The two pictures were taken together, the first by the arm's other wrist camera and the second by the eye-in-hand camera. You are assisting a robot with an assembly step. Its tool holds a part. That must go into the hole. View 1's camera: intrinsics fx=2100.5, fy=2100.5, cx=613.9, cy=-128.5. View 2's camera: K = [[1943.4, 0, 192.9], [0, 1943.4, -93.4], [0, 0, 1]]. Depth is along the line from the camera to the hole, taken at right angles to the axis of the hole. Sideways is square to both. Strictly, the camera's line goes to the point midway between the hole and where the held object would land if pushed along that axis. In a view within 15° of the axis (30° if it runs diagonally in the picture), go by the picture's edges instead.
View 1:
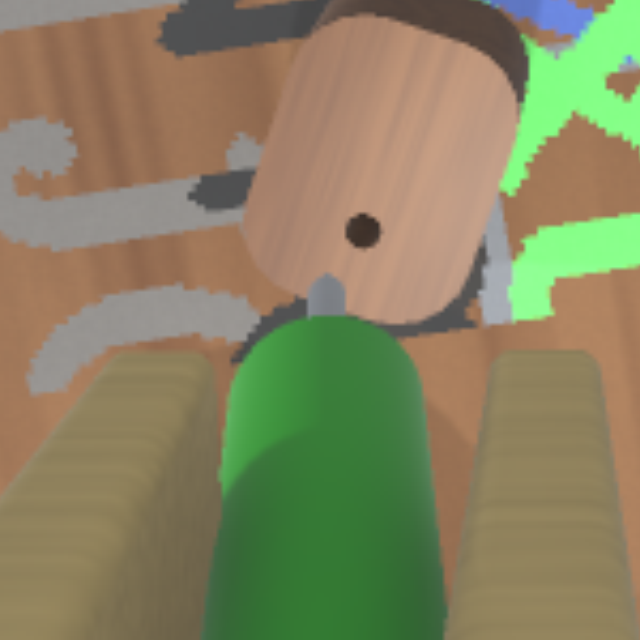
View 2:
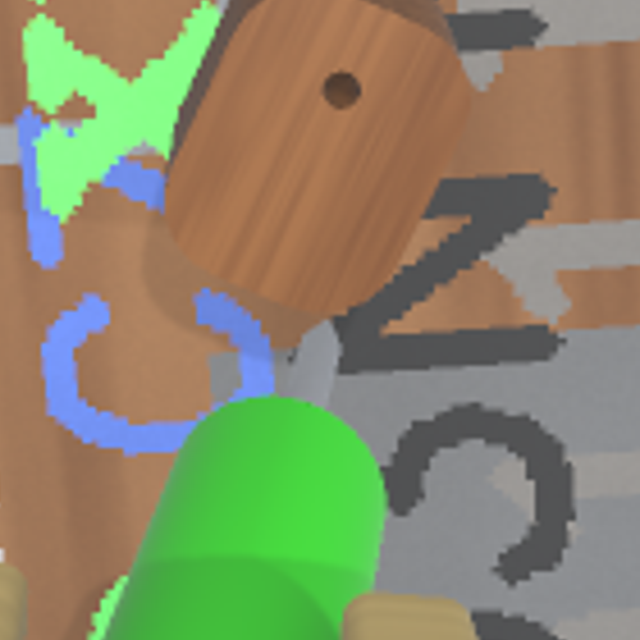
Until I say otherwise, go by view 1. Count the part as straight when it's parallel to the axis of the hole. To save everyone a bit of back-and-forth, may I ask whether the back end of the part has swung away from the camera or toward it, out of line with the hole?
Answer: Toward
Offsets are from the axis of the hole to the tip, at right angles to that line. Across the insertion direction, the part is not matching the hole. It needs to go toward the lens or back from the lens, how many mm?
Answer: Back from the lens, 6.6 mm.
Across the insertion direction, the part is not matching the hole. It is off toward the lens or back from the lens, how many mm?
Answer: Toward the lens, 6.6 mm.
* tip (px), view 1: (326, 275)
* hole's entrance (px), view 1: (363, 231)
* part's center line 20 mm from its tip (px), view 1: (326, 395)
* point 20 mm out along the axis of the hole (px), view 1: (325, 327)
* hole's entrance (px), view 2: (341, 90)
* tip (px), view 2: (327, 322)
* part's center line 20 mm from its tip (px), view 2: (282, 479)
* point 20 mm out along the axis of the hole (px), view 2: (353, 181)
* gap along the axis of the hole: 27.3 mm
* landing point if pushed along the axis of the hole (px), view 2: (315, 173)
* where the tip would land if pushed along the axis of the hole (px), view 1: (378, 151)
